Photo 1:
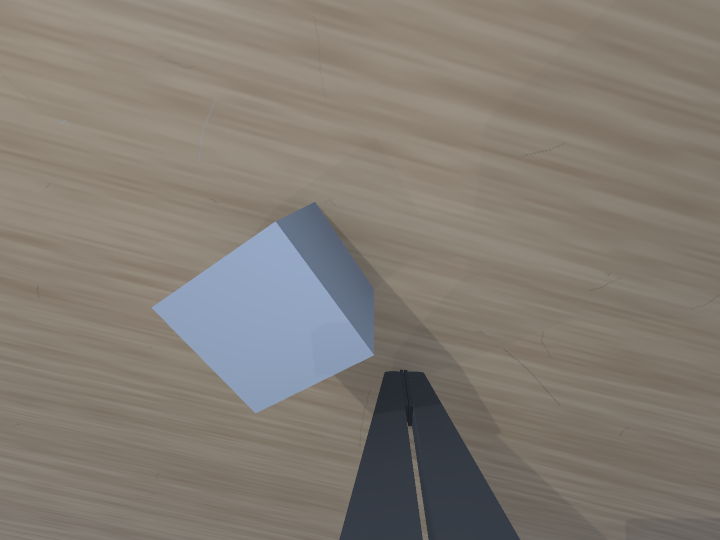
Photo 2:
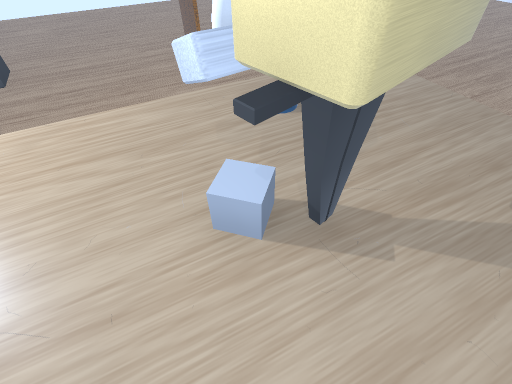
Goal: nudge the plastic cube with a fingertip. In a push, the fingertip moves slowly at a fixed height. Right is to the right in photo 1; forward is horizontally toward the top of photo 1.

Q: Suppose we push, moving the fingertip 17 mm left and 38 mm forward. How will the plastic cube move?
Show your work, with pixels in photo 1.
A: The push goes from (403, 379) to (357, 282).
In photo 1, it goes mostly up.
The center of mass is at (288, 296). Projected to the push's height, it's at (300, 279).
The push's line passes right of the center of mass.
Pushing up, right of the center of mass, turns it counterclockwise.
Answer: It slides, and turns counterclockwise by about 20° (seen from above).
